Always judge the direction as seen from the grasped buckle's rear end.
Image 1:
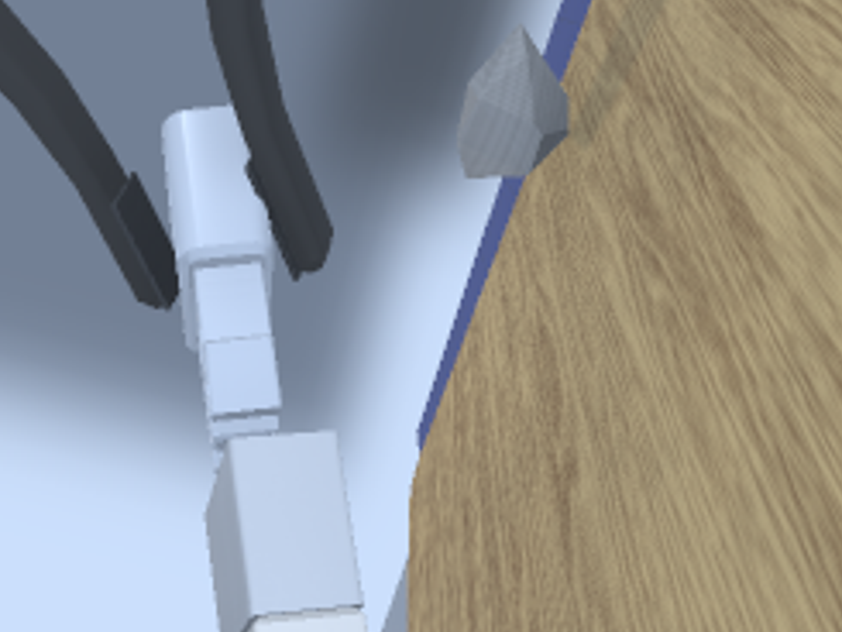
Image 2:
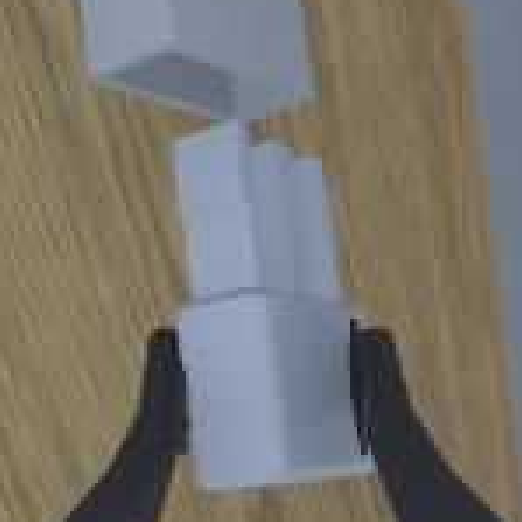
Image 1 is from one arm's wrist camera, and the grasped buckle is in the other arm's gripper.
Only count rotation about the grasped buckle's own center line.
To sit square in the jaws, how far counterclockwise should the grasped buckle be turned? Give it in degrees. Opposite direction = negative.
-29

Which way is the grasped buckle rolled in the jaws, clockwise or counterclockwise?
counterclockwise
